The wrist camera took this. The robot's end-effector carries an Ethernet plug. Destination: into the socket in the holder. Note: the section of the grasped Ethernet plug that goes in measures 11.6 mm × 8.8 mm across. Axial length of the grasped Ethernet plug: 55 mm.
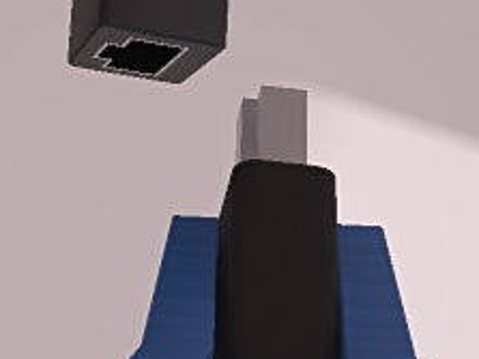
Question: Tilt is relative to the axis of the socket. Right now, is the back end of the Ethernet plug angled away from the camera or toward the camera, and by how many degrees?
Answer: Toward the camera, 21 degrees

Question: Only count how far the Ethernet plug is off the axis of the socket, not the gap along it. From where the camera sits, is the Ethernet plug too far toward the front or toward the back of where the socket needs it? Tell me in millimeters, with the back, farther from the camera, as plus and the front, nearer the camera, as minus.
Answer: +14 mm

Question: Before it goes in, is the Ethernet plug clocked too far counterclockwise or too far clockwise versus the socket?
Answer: counterclockwise

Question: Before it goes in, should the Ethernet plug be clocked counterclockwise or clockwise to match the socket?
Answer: clockwise

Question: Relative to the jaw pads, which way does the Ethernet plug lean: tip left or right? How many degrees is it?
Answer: Left, 1°

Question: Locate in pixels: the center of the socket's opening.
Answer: [143, 57]

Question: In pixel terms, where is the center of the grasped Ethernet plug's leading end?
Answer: [276, 111]

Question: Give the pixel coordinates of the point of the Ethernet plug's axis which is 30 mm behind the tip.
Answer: [274, 290]

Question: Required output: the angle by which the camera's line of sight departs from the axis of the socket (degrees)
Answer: 71°

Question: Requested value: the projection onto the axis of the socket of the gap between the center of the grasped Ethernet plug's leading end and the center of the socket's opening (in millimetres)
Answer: 2 mm

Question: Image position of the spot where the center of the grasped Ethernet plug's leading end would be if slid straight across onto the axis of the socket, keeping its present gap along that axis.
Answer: [142, 73]

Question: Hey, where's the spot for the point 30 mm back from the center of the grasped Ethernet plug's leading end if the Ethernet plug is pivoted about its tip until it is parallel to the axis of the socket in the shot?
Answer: [266, 312]
